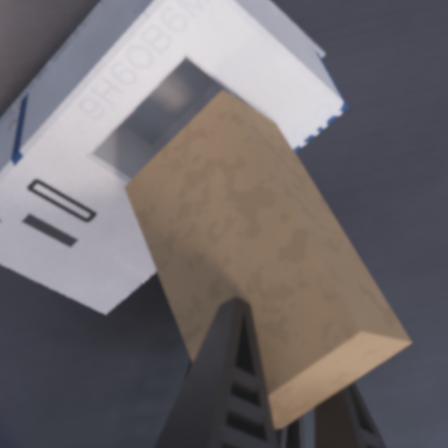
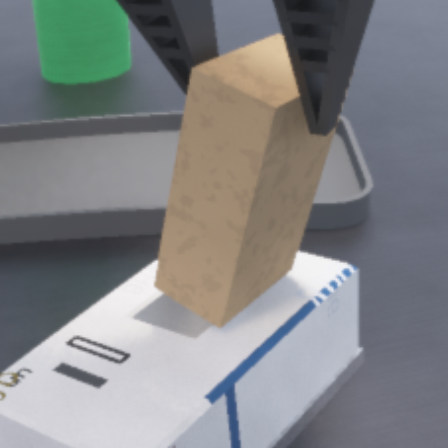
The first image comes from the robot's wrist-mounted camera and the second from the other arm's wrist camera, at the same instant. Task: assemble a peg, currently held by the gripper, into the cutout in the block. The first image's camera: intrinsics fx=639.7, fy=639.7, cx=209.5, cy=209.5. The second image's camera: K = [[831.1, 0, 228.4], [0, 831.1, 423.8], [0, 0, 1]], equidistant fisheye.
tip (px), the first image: (200, 154)
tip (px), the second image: (225, 277)
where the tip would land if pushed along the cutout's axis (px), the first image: (198, 141)
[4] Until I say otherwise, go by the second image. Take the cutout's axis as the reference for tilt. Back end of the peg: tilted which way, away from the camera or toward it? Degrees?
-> Toward the camera, 11°
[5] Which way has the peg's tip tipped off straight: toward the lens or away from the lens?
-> Away from the lens, by 11°.
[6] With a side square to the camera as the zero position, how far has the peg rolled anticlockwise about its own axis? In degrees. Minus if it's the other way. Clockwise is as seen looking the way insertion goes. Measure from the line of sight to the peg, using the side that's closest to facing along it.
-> -27
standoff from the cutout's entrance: 5.2 mm
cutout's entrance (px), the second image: (201, 293)
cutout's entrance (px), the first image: (170, 133)
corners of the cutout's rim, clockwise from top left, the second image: (129, 315), (206, 257), (269, 274), (194, 335)
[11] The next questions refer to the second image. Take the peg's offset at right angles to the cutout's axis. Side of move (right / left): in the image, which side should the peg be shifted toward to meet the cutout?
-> Left
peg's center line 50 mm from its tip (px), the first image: (293, 339)
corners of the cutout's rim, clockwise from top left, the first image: (186, 58), (251, 111), (157, 197), (91, 155)
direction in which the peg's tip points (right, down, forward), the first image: [-0.36, -0.75, 0.55]
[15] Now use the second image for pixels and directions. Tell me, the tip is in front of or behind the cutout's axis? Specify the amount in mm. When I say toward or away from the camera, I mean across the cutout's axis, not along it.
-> in front, 2.3 mm
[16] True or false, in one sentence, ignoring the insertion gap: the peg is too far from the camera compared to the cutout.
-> False, it is not too far from the camera.
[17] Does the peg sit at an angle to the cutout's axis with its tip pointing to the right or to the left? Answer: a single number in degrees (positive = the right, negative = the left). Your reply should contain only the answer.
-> -15
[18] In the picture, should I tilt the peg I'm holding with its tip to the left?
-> No
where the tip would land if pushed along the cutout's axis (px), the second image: (227, 295)
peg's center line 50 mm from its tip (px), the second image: (267, 106)
